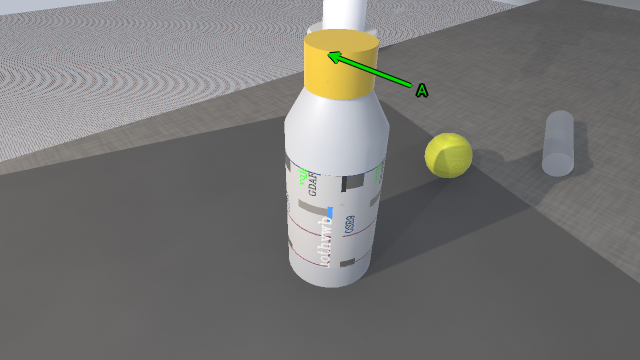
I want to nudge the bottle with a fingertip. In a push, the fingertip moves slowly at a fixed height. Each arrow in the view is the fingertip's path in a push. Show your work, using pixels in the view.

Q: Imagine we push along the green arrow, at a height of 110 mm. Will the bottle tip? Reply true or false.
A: Center of mass: (333, 180)
Path: (409, 85) to (330, 54)
The push is 110 mm up, and the edge of the base is 22 mm past the center of mass.
Tipping takes table friction over about 0.2, and most tables have more.
Answer: true
